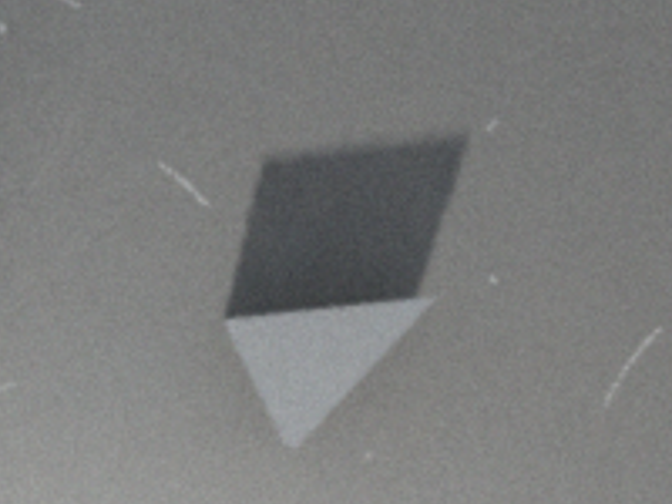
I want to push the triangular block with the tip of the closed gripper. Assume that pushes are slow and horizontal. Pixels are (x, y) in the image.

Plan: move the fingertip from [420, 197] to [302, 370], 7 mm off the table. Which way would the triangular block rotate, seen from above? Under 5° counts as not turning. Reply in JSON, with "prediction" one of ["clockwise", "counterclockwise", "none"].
{"prediction": "clockwise"}
